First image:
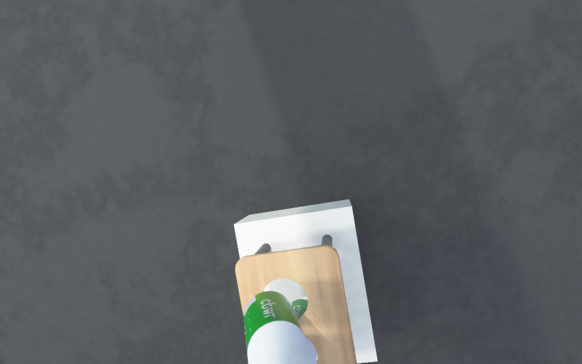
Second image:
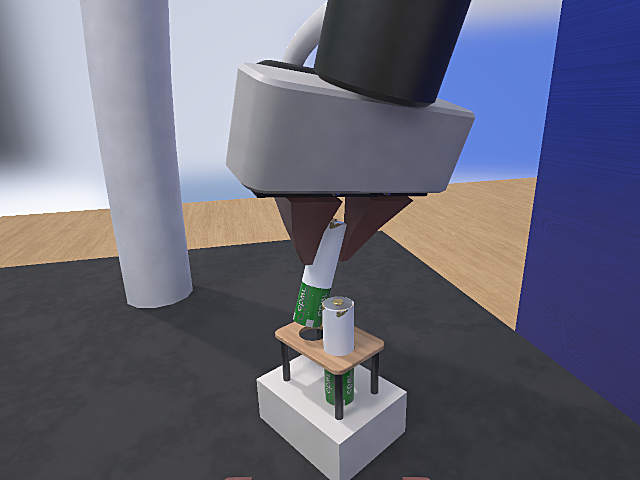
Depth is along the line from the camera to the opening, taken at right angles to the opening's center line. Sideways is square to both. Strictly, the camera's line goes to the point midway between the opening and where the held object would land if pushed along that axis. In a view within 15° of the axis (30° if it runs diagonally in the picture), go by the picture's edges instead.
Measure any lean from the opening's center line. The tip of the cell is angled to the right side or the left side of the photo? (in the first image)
It is angled to the left side.

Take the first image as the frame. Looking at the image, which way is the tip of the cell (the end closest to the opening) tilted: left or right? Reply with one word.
left

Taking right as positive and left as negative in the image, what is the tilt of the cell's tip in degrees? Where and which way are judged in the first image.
-17°

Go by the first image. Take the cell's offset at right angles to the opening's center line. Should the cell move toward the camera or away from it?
toward

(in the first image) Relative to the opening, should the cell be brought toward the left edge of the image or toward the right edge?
It should be brought toward the right edge.

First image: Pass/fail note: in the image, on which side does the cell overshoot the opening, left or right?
Left

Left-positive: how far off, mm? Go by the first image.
4.0 mm

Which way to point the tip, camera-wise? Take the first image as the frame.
Toward the camera.

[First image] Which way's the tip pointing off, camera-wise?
Away from the camera.
